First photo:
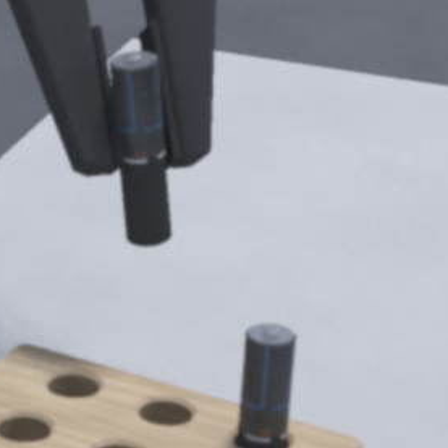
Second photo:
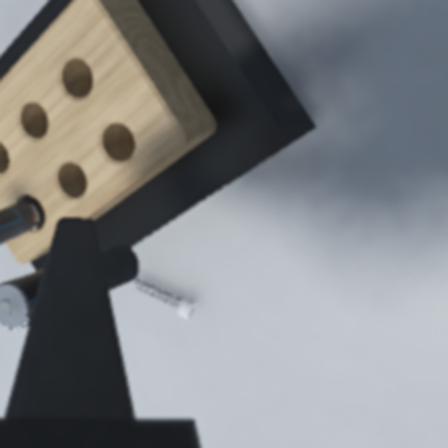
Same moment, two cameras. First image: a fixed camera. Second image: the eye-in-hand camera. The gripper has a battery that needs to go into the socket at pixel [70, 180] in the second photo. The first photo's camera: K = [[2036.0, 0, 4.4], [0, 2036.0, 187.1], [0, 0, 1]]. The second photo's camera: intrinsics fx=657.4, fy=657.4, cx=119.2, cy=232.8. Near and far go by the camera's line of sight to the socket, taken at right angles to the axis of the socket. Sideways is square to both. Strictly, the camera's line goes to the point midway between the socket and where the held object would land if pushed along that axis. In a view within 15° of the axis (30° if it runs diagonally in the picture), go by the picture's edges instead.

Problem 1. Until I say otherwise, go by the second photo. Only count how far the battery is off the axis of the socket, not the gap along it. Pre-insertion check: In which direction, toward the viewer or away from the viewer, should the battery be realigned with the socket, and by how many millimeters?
Away from the viewer, 24.2 mm
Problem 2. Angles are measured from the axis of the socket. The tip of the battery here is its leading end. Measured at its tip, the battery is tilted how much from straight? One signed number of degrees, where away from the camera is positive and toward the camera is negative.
+4°
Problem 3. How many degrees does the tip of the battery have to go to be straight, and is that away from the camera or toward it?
4°, toward the camera
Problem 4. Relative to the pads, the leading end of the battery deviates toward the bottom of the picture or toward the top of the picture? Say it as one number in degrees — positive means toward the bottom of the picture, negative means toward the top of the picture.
8
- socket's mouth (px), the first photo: [165, 410]
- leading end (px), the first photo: [149, 237]
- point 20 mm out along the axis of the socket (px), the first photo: [171, 327]
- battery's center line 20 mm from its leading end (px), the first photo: [142, 158]
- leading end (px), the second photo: [123, 263]
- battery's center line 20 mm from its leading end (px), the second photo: [78, 280]
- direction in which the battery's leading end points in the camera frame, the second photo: [0.55, -0.17, 0.82]
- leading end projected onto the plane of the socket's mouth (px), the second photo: [168, 234]
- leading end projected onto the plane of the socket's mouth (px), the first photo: [143, 332]
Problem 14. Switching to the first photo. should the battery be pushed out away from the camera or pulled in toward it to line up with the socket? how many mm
pulled in toward the camera, 36.4 mm
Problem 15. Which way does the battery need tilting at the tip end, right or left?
Left
